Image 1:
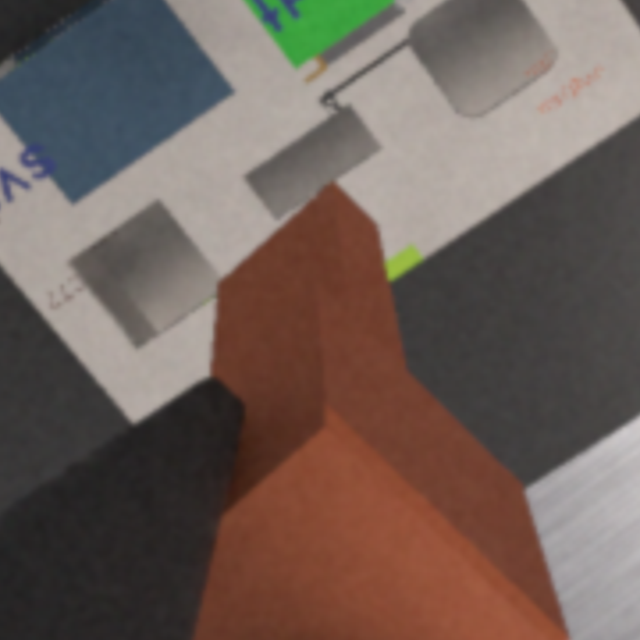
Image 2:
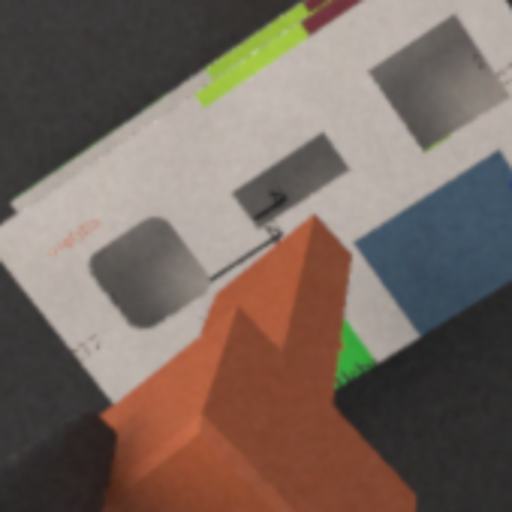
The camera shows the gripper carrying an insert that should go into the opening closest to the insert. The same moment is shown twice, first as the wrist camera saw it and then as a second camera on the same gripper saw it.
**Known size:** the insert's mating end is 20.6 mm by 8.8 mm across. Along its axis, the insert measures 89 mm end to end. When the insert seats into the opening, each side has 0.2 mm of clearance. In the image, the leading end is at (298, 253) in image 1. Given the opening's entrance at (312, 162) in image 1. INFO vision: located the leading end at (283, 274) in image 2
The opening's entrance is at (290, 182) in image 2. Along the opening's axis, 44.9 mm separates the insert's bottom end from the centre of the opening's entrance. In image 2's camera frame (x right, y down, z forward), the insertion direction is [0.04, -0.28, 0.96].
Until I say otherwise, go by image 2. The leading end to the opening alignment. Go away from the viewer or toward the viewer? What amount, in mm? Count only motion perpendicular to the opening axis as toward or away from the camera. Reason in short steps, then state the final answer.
Image 2: leading end at (283, 274), opening at (290, 182)
Image 1: leading end at (298, 253), opening at (312, 162)
Let g be the gap along the axis, d the offset away from image 2's camera, and s the offset to the right in image 2
s ≈ 0.4 mm
In image 2 it looks 14.2 mm out along the axis: 0.28 g + 0.96 d = 14.2
In image 1 it looks 12.1 mm out along the axis: 0.3 g - 0.95 d + 0.04 s = 12.1
Solving: g = 45.3 mm, d = 1.6 mm
Answer: toward, 1.6 mm
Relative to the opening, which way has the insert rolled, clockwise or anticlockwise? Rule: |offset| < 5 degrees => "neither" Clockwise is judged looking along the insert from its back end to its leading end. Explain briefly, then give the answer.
Across its leading end, its midline runs from (264, 253) to (302, 294)
Matched to the opening, that would run from (267, 251) to (299, 296)
So it's rolled about 7° anticlockwise
Answer: anticlockwise
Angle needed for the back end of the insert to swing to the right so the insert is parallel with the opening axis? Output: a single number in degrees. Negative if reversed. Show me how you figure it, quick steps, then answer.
Leading end at (283, 274)
50 mm back along its center line: (243, 423)
If it were straight, that would be at (268, 420)
The difference has a component of 24.7 px to the left
At about 8.41 px/mm, that's 24.7 / 8.41 = 2.9 mm
Its back end leans asin(2.9 / 50) = 3° that way, so its leading end points to the right
Answer: 3
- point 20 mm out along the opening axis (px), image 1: (307, 203)
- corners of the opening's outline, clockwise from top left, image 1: (241, 176), (349, 103), (383, 148), (276, 221)
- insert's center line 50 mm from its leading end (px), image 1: (305, 424)
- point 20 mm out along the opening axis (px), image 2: (287, 214)
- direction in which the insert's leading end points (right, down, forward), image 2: [0.10, -0.29, 0.95]
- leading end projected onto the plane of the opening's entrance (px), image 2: (291, 190)
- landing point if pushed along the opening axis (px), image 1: (310, 152)
